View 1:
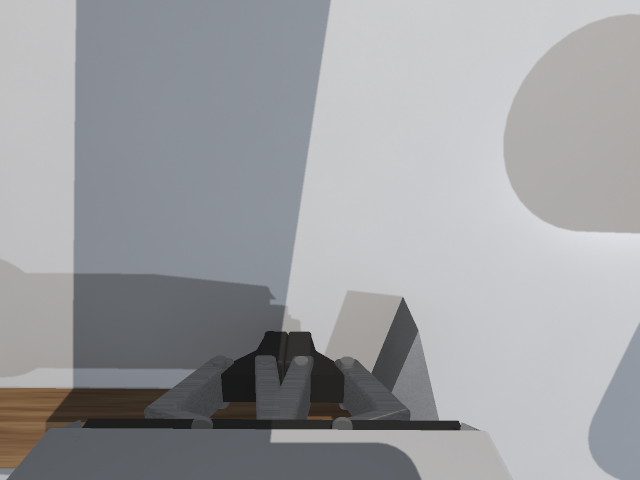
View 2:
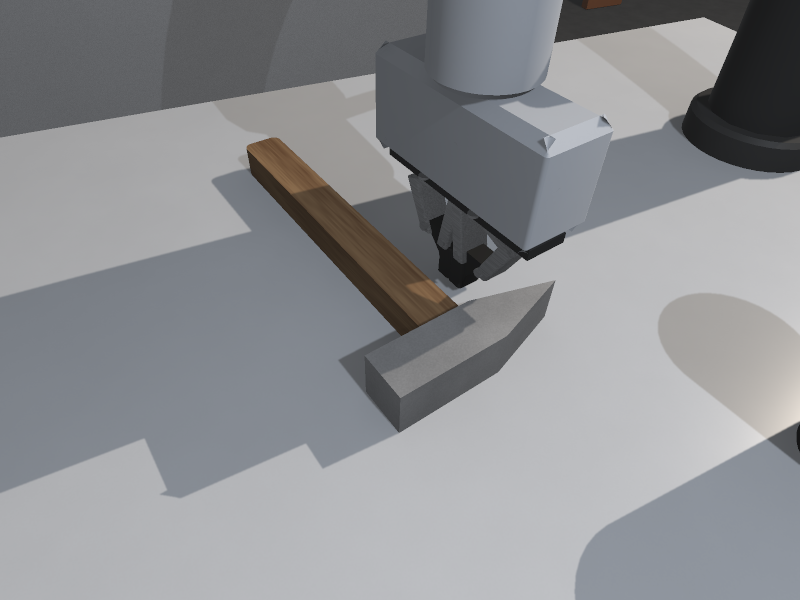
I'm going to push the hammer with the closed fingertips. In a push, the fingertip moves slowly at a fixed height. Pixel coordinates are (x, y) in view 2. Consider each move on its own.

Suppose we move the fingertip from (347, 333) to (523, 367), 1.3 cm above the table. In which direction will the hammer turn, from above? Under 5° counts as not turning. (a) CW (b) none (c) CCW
c

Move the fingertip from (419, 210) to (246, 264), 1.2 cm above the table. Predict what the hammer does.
It slides, and turns counterclockwise by about 40° (seen from above).

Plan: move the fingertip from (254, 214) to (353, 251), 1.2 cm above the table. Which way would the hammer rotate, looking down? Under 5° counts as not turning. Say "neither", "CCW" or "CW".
CW
